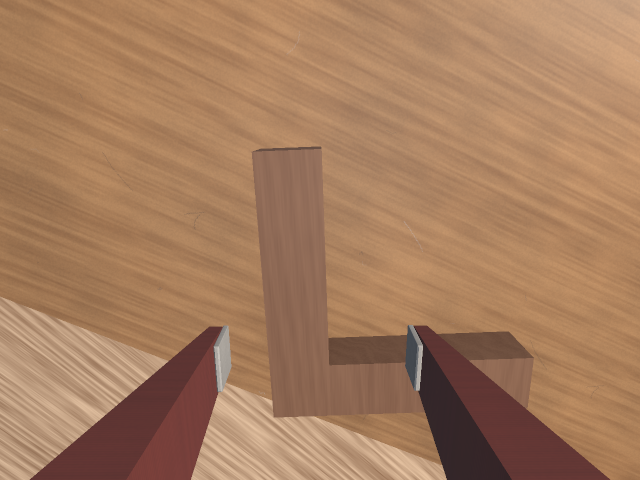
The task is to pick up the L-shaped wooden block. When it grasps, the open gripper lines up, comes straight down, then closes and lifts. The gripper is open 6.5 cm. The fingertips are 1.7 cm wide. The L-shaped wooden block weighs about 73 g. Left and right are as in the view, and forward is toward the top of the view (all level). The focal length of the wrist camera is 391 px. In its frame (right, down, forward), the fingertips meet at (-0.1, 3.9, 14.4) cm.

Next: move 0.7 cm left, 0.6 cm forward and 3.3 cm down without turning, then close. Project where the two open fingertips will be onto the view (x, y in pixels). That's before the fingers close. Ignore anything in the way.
(229, 294) and (374, 293)

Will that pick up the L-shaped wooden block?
Yes

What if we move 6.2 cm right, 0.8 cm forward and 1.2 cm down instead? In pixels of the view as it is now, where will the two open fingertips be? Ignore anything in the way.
(392, 312) and (557, 311)

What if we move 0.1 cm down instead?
(230, 344) and (405, 343)

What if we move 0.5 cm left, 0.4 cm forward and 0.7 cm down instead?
(221, 326) and (390, 325)

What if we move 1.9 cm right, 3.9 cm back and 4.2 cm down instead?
(291, 370) and (421, 370)
